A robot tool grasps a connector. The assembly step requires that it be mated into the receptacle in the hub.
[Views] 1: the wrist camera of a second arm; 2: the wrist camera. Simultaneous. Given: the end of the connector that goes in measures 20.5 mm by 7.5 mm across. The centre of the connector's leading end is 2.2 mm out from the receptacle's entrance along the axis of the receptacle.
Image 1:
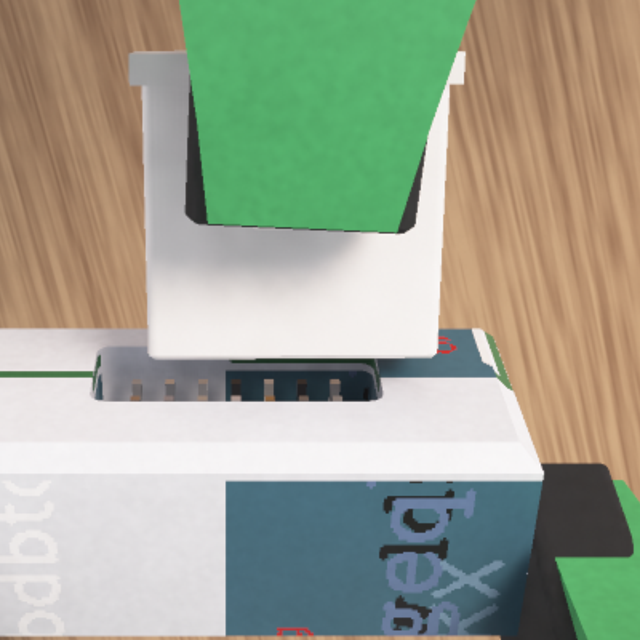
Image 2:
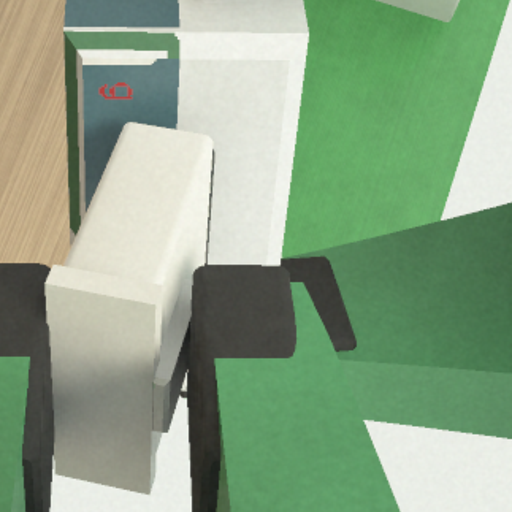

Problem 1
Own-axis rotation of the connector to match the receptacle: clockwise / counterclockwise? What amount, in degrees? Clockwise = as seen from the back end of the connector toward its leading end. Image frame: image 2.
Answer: 0°
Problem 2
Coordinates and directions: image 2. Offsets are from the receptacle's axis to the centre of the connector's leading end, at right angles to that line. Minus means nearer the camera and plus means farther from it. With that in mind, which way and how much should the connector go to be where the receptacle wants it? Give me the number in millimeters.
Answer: +4.0 mm
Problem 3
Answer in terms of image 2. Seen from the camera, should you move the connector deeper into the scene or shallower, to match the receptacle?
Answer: Deeper
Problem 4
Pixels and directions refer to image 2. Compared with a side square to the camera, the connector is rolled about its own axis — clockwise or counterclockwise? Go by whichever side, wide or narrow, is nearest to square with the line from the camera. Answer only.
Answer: counterclockwise
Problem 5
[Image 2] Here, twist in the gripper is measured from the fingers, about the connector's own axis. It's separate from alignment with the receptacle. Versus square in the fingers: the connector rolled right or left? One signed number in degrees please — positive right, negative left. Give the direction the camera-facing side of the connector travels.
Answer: 0
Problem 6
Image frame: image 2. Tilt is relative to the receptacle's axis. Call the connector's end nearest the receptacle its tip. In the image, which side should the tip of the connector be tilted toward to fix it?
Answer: Left
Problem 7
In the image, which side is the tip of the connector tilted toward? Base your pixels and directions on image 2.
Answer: Right
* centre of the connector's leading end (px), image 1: (290,346)
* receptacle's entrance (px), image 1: (236,372)
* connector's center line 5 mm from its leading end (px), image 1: (291,279)
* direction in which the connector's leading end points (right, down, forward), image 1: [0.01, 0.95, 0.32]
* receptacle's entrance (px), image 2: (163,237)
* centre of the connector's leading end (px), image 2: (165,220)
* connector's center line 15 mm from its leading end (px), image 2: (120,343)
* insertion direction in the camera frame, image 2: [-0.01, -0.69, 0.72]
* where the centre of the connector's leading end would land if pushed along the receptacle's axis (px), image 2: (165,203)
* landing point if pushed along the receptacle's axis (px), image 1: (289,372)
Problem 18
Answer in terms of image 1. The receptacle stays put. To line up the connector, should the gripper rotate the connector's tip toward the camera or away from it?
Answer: Rotate the tip 15° away from the camera.
